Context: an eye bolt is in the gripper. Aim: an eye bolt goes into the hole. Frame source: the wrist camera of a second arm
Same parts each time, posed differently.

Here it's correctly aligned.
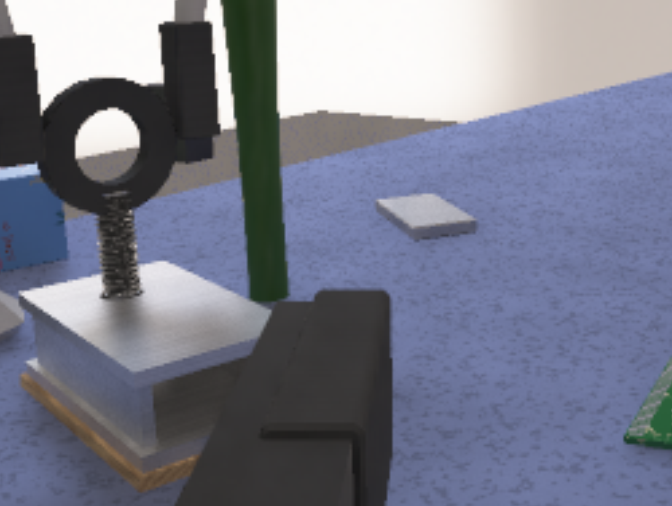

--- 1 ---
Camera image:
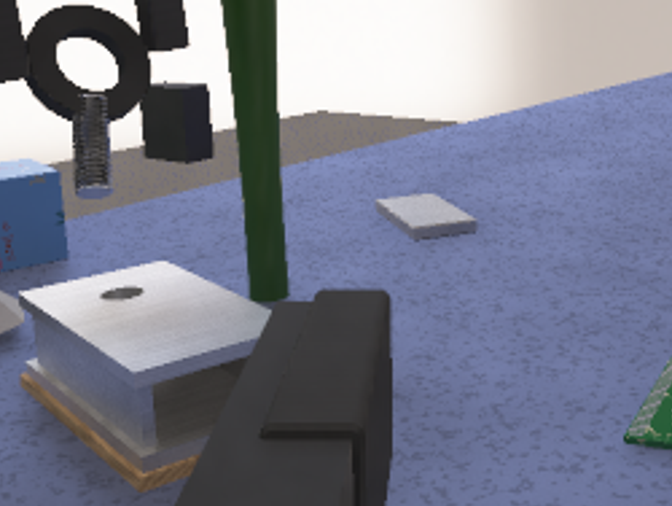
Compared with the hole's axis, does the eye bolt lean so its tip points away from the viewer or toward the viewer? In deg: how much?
toward, 32°
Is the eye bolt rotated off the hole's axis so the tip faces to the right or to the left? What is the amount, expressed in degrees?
left, 2°
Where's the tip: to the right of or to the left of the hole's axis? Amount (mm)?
left, 4.6 mm
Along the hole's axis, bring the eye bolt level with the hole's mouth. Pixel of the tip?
(102, 281)

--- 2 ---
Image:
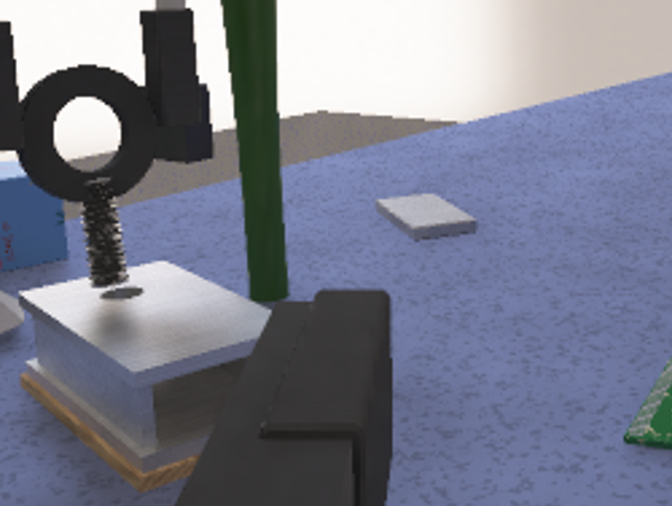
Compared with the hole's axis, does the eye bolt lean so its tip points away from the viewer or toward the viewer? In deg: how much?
toward, 7°
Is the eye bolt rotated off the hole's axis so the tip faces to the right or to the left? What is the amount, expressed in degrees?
right, 3°
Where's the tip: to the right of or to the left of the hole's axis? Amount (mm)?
left, 2.7 mm
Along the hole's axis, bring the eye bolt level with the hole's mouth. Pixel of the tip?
(111, 299)

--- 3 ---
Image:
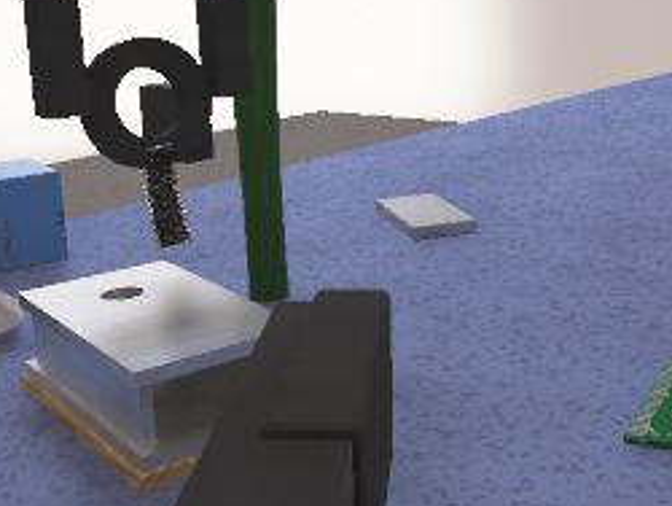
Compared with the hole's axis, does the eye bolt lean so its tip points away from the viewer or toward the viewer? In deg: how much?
toward, 8°
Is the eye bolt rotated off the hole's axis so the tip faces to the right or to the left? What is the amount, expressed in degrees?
right, 5°
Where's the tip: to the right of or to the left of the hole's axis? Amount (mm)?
right, 14.0 mm
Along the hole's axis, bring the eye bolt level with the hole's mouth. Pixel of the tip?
(176, 280)
